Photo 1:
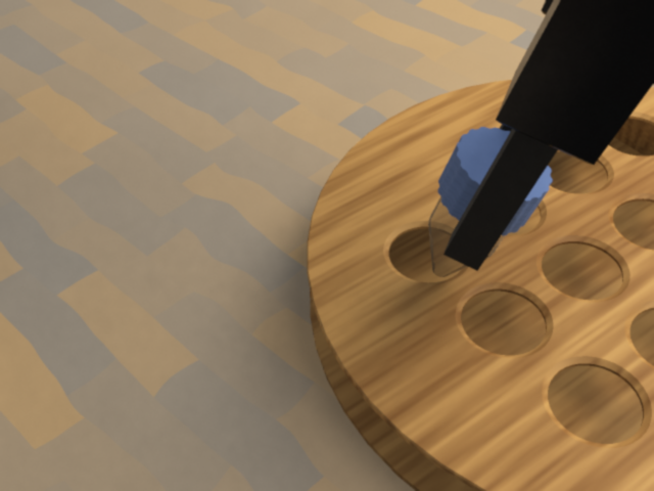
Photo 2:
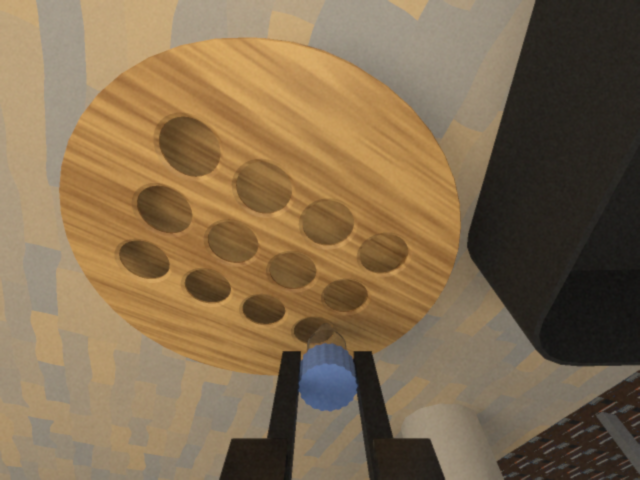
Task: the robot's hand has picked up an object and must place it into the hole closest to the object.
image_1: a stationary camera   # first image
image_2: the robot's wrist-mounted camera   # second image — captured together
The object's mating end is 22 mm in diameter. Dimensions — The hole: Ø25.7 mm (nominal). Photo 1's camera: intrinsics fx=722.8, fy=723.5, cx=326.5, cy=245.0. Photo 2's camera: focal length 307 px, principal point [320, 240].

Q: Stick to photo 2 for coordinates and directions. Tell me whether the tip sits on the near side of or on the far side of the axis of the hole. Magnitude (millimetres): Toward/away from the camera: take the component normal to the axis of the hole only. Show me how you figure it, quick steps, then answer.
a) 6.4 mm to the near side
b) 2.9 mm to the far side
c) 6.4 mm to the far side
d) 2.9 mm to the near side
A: Photo 2: tip at [325, 326], hole at [313, 332]
Photo 1: tip at [440, 270], hole at [427, 251]
Let g be the gap along the axis, d the offset away from photo 2's camera, and s the offset to the right in photo 2
s ≈ 7.5 mm
In photo 2 it looks -3.6 mm out along the axis: 0.76 g + 0.65 d - 0.02 s = -3.6
In photo 1 it looks 4.7 mm across the axis (right is positive): -0.98 d - 0.21 s = 4.7
Solving: g = 0.9 mm, d = -6.4 mm
Answer: a

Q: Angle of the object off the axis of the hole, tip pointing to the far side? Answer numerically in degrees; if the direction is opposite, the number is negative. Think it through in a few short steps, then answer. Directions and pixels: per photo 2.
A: If it were straight, the object would be seen about 49° from end-on
It's seen about 33° from end-on
Its back end leans 49 - 33 = 16° to the near side, so its tip points to the far side
Answer: +16

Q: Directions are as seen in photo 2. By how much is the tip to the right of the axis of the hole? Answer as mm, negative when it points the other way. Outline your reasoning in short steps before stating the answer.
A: Tip at [325, 326], hole at [313, 332]
Gap along the axis ≈ 0.9 mm
Pushed straight in, it lands at [325, 325]
Its miss has a component of 12.0 px right
Scale that way ≈ 1.59 px/mm
Offset = 12.0 / 1.59 = 7.5 mm
Answer: +7.5
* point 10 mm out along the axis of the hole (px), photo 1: [429, 229]
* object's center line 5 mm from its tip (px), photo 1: [445, 261]
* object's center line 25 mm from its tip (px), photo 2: [326, 352]
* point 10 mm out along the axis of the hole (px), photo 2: [313, 345]
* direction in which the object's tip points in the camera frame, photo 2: [0.00, -0.30, 0.95]
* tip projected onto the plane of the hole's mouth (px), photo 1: [440, 272]

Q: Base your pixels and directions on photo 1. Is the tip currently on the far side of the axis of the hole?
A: no
